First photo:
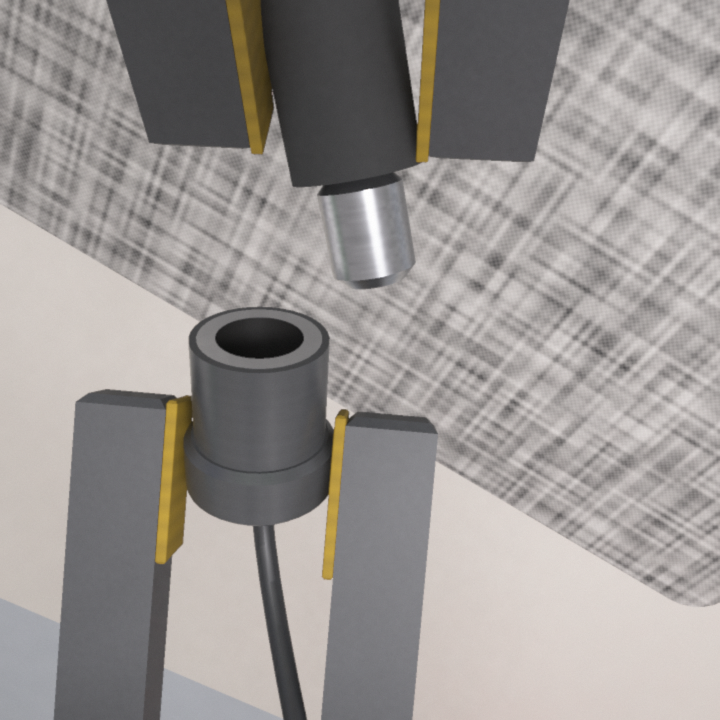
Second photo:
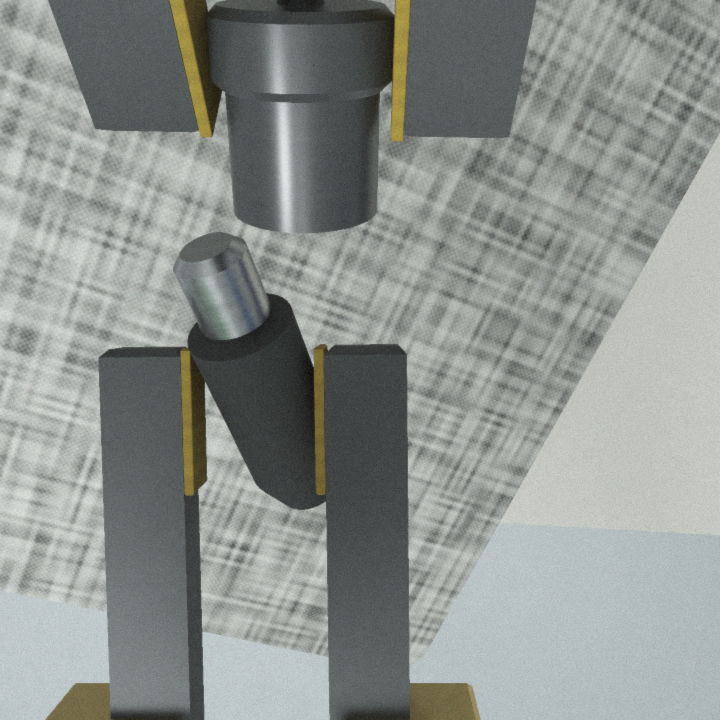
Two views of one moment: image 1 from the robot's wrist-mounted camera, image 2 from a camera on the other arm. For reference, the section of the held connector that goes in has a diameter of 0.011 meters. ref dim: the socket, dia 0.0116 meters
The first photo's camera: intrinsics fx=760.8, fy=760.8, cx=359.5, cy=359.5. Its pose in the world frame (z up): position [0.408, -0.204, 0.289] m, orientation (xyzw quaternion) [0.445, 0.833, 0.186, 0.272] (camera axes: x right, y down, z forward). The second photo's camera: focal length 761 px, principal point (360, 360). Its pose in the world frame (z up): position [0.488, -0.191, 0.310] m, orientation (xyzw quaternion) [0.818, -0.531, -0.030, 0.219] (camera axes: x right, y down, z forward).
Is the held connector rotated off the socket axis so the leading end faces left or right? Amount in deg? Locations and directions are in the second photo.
Left, 16°
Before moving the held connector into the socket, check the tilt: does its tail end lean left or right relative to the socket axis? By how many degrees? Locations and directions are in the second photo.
Right, 16°
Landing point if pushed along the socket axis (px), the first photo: (372, 330)
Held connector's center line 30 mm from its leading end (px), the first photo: (332, 36)
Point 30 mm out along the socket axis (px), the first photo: (258, 100)
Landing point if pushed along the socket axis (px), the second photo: (200, 195)
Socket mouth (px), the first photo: (259, 337)
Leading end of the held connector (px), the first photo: (376, 280)
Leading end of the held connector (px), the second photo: (205, 246)
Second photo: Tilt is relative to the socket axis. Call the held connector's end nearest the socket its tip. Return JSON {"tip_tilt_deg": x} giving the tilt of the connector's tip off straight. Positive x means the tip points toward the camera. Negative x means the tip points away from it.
{"tip_tilt_deg": 7}
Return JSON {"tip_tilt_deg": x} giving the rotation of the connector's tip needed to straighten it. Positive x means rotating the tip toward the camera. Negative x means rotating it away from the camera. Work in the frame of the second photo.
{"tip_tilt_deg": -7}
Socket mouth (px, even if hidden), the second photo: (305, 208)
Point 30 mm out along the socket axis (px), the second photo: (310, 403)
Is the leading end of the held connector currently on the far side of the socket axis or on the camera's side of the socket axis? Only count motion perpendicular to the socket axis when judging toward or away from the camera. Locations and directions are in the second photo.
Far side
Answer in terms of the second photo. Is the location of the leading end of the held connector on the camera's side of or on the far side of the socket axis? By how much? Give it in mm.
Far side, 7 mm
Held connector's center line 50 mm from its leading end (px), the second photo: (307, 482)
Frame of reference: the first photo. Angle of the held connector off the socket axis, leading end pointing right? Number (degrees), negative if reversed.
+13
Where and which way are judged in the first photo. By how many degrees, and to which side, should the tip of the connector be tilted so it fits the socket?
13° to the left
